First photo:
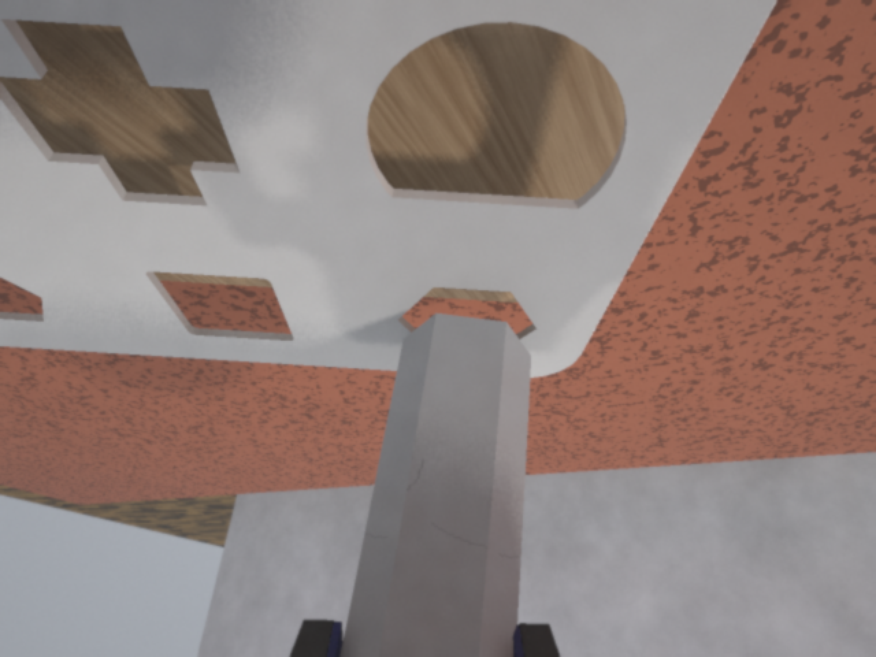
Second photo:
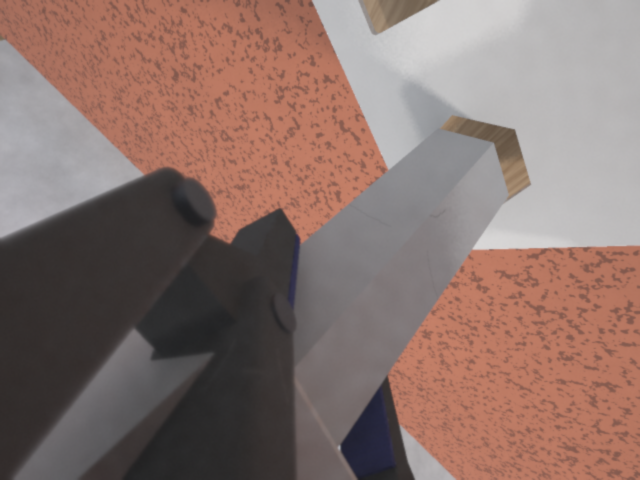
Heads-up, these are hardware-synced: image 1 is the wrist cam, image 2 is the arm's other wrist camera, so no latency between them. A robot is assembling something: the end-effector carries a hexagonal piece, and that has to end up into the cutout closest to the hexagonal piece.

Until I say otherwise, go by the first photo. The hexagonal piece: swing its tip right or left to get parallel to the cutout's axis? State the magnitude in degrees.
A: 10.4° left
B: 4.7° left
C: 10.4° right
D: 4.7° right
B

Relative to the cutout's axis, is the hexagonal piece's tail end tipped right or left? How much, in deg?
left, 4.7°

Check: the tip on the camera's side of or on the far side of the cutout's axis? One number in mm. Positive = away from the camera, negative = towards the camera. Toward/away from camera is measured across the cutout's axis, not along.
4

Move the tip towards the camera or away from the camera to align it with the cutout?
towards

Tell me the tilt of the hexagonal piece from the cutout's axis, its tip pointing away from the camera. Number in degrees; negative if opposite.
0.4
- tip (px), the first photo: (466, 347)
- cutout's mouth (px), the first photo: (467, 324)
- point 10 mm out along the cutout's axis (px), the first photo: (466, 360)
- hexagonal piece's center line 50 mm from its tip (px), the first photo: (439, 565)
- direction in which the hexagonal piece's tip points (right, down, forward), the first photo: [0.14, -0.85, 0.52]
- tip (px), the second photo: (454, 178)
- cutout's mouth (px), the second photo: (470, 167)
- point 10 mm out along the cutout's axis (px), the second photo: (458, 184)
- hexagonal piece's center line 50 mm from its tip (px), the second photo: (366, 274)
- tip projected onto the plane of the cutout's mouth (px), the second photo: (460, 170)
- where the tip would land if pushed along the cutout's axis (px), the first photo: (467, 331)

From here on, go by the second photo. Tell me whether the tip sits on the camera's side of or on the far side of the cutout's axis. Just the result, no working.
far side

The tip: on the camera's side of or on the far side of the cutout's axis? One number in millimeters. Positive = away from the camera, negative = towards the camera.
3
